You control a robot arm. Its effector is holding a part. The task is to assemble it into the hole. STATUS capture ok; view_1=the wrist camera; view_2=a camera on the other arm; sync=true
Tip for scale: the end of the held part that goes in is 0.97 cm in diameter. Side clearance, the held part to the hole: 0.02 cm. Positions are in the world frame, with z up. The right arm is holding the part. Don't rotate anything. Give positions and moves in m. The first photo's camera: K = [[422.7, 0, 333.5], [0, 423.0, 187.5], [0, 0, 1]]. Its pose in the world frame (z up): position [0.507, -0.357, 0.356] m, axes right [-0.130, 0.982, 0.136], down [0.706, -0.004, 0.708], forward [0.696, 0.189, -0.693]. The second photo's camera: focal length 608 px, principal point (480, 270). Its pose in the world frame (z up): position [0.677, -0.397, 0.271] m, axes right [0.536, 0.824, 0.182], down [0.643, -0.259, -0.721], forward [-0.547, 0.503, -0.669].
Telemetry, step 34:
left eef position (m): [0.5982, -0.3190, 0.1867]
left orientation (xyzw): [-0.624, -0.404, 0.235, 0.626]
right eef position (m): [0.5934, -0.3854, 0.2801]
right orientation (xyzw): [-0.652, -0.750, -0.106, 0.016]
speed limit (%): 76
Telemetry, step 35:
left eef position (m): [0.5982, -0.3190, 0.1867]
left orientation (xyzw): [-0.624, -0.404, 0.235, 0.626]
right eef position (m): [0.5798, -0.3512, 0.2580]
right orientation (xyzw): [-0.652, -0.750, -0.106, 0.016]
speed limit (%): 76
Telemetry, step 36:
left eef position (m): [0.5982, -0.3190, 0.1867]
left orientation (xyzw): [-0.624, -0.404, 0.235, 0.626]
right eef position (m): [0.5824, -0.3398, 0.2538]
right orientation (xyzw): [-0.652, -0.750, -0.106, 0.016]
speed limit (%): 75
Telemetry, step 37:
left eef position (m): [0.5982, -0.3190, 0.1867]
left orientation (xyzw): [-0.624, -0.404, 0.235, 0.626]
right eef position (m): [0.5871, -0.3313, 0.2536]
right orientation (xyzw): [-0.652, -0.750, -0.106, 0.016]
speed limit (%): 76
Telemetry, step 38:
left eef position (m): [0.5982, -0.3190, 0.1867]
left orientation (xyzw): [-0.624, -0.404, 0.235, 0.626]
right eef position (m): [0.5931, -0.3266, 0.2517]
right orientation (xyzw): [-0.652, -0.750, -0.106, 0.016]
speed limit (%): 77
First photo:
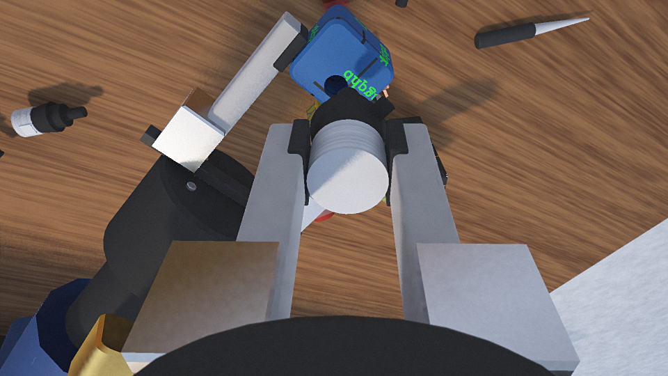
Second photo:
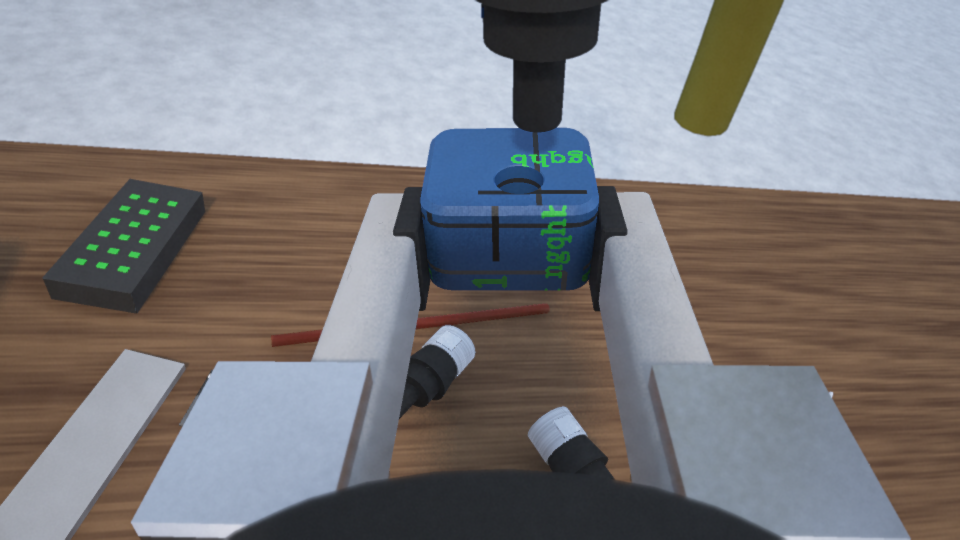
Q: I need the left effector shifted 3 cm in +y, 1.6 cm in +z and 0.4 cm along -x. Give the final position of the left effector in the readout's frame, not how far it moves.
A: [0.5942, -0.2890, 0.2027]
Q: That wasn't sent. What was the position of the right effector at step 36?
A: [0.5824, -0.3398, 0.2538]
